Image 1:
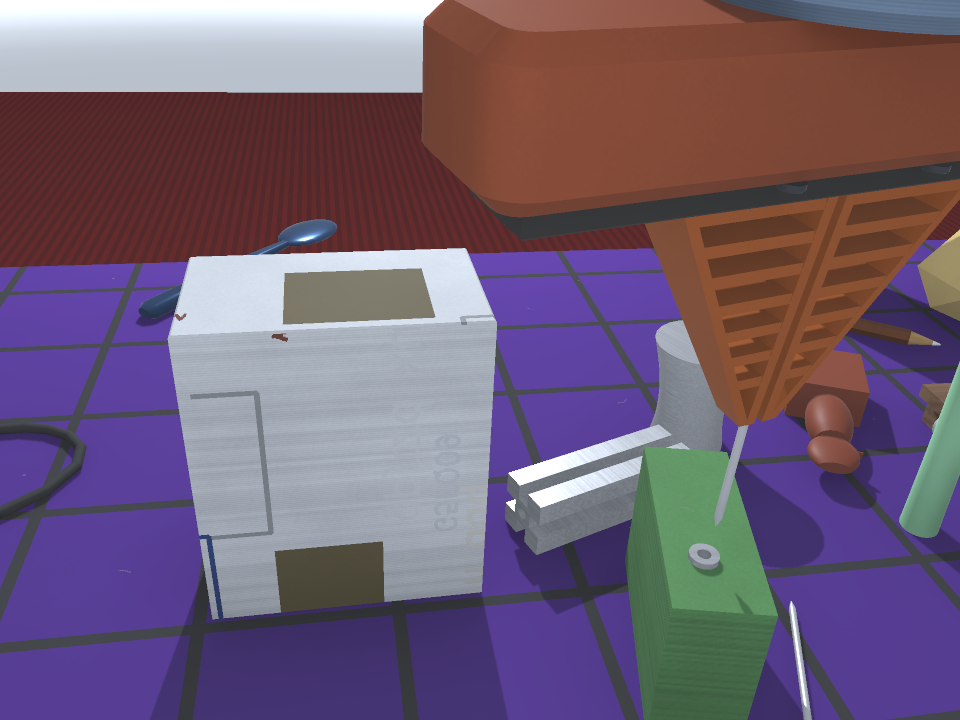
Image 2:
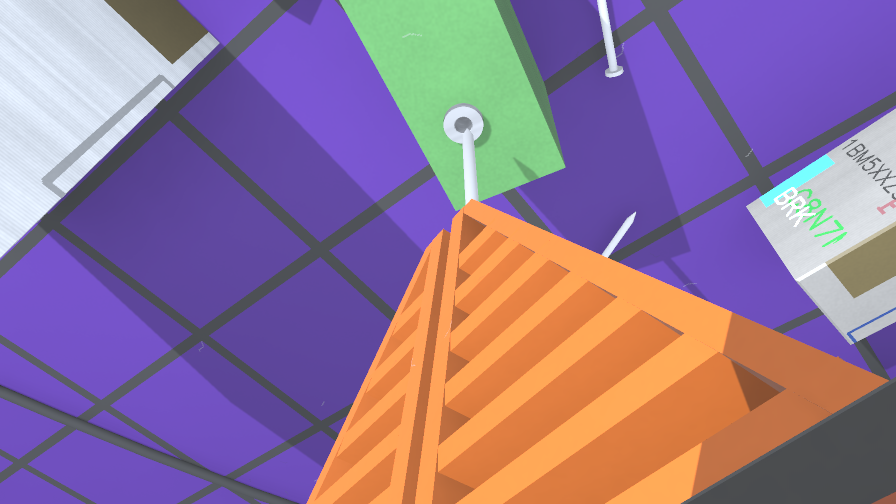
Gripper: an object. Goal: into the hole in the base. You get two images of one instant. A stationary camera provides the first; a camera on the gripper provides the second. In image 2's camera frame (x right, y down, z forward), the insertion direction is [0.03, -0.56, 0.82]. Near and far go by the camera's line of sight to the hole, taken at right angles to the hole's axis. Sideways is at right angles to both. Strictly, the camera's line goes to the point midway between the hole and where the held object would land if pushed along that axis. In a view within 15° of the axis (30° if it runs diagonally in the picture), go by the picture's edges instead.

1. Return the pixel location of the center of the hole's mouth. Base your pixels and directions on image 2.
(463, 125)
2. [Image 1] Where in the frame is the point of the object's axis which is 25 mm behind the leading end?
(737, 447)
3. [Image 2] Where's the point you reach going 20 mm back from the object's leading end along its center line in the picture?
(471, 185)
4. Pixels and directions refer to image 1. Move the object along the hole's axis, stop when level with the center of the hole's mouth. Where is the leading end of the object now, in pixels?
(710, 548)
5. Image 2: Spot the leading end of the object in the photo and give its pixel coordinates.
(467, 129)
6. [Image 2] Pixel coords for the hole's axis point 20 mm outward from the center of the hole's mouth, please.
(462, 174)
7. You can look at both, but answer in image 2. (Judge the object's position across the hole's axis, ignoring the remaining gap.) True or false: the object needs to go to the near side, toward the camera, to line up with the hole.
False
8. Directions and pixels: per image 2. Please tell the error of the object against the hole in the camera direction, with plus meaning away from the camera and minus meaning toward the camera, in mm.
-2.7 mm
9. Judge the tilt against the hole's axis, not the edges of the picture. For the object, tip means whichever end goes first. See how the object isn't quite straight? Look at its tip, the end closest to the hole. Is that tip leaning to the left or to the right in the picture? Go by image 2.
Left
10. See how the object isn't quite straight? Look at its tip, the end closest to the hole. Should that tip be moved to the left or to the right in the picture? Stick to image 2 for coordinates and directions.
Right
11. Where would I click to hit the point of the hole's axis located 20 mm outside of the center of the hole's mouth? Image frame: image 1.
(718, 491)
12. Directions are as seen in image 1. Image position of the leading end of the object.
(715, 525)
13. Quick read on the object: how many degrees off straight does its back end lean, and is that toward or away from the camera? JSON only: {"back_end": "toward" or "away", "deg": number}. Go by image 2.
{"back_end": "away", "deg": 2}
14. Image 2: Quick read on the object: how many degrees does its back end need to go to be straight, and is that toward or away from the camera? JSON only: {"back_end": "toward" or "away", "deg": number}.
{"back_end": "toward", "deg": 2}
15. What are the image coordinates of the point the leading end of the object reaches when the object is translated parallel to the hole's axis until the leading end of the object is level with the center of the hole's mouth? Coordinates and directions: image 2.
(467, 112)
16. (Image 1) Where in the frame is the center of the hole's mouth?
(704, 553)
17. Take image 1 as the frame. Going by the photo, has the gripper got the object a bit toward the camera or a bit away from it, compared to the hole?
A bit away from the camera, 2.6 mm.
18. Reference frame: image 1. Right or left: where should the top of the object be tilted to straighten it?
left
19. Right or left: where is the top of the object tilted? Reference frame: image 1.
right
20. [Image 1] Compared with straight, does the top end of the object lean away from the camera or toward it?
toward
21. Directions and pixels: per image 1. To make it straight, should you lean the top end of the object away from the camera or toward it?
away
